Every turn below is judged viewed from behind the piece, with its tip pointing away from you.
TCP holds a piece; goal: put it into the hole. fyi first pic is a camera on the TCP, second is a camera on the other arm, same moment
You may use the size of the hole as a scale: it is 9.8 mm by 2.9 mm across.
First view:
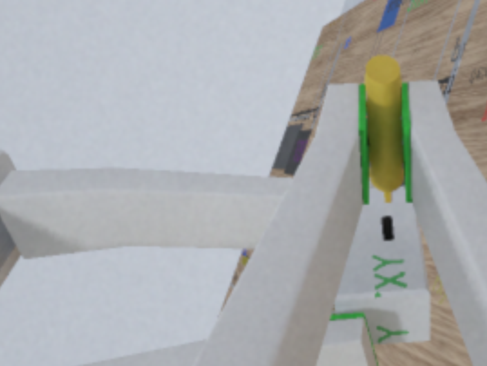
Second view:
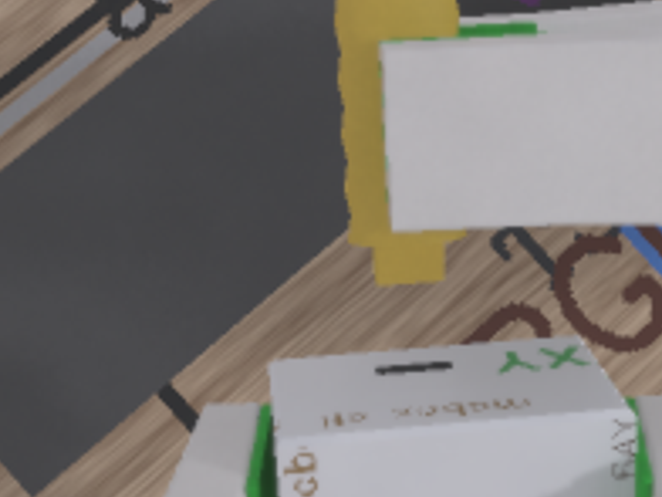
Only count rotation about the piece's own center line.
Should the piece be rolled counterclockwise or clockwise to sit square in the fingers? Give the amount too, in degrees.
clockwise, 2°
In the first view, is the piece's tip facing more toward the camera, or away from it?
away
